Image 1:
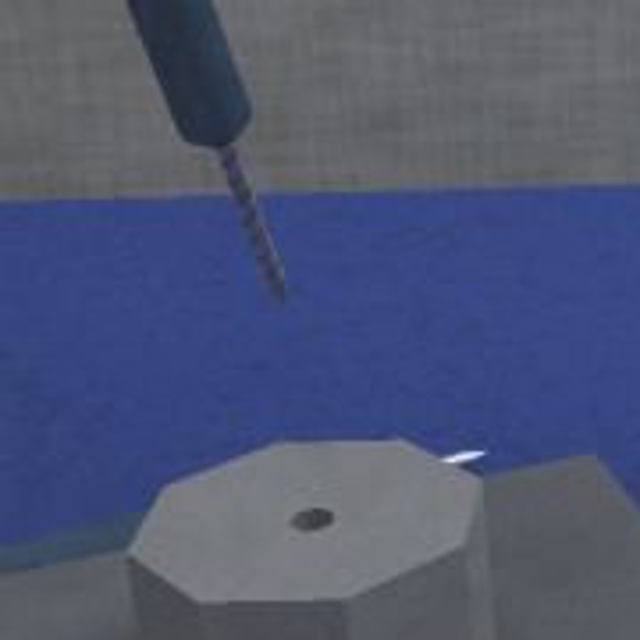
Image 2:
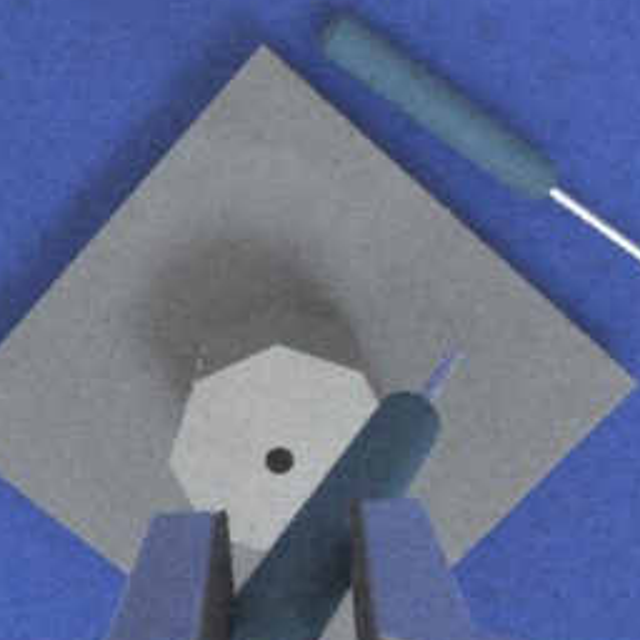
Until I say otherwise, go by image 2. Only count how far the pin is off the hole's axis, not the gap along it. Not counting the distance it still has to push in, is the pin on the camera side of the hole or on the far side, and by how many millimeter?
On the camera side, 19.1 mm.
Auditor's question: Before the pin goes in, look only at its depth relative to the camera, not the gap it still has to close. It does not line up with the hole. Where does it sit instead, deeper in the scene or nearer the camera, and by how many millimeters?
Nearer the camera, 19.1 mm
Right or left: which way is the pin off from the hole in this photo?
It's off to the right.
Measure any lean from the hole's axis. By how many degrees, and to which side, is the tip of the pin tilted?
21.7° to the right
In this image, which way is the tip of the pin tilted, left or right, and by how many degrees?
Right, 21.7 degrees
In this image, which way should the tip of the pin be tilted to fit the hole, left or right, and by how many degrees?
Left, 21.7 degrees
